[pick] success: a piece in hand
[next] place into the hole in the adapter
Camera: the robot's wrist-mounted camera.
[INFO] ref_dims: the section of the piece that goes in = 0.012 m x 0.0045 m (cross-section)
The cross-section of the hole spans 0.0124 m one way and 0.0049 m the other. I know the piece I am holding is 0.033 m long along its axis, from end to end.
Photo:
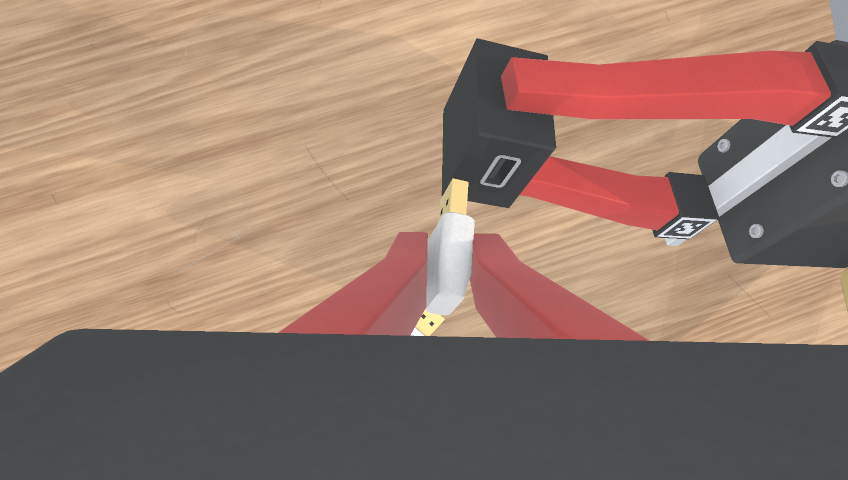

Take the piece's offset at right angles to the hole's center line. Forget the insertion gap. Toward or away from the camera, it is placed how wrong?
Too much toward the camera
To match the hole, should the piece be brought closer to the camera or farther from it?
Farther
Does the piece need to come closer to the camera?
No.
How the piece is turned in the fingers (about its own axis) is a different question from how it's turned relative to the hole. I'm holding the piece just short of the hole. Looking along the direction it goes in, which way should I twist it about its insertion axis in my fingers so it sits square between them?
Counterclockwise
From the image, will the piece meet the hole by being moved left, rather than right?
No
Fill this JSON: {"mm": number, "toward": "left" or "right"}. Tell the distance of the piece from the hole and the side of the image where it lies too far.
{"mm": 13, "toward": "left"}
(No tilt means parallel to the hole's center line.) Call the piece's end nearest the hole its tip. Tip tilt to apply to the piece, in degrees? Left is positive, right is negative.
+4°
